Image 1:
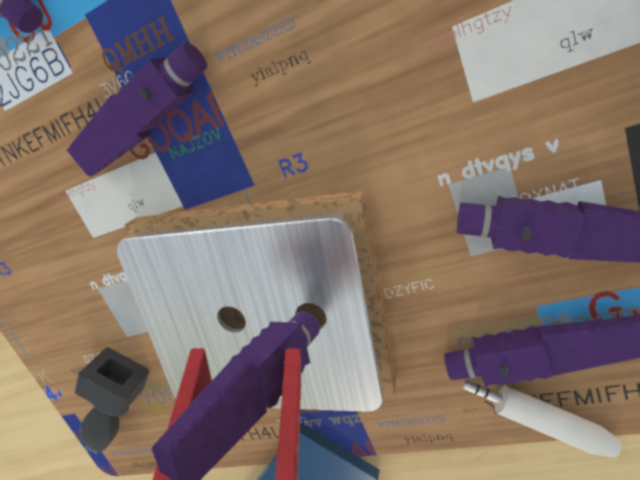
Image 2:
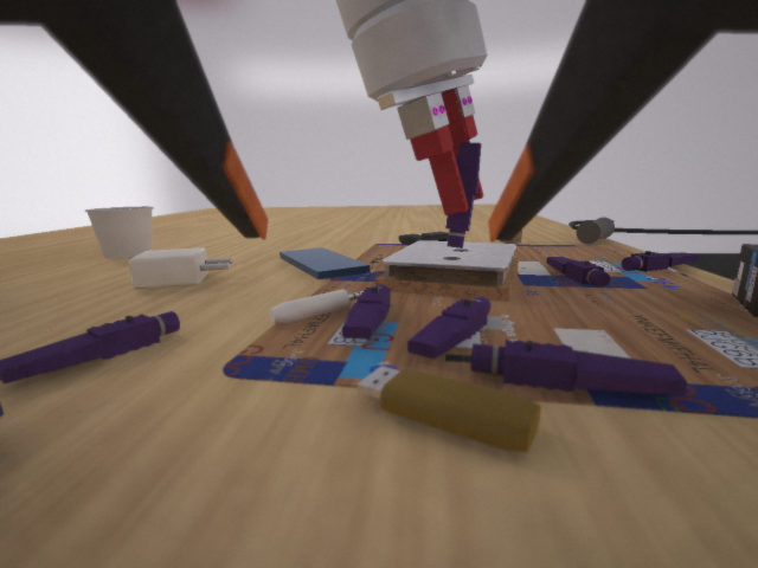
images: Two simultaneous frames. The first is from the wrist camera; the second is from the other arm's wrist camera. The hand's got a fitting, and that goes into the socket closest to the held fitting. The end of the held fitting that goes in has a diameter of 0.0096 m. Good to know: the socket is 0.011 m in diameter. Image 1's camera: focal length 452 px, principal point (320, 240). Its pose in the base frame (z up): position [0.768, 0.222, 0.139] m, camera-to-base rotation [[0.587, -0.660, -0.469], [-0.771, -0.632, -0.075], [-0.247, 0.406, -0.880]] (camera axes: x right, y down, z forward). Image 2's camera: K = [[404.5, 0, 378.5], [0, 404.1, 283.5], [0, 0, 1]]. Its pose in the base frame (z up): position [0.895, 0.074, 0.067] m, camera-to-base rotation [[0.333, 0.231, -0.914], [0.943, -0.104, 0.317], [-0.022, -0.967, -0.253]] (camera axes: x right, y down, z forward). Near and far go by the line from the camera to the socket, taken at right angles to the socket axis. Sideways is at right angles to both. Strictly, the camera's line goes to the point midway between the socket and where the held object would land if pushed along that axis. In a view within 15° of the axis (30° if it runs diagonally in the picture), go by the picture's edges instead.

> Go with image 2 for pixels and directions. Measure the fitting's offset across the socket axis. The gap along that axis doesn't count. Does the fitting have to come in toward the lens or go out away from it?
out

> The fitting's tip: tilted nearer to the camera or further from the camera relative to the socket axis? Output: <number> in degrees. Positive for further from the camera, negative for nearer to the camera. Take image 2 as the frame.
-9

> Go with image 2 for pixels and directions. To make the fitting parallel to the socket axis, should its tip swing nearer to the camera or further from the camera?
Further

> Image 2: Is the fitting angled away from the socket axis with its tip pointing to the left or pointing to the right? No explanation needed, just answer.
Left
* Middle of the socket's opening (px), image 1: (310, 317)
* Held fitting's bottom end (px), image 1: (307, 324)
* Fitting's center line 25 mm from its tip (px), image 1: (264, 369)
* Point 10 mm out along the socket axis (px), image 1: (302, 334)
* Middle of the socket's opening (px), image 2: (451, 258)
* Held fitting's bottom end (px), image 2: (454, 247)
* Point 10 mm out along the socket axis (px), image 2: (452, 242)
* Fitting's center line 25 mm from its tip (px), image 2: (461, 205)
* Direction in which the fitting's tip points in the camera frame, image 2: [-0.13, 0.98, 0.12]
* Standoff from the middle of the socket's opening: 7 mm
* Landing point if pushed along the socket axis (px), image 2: (454, 258)
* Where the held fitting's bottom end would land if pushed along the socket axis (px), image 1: (312, 312)

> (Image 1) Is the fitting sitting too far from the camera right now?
No
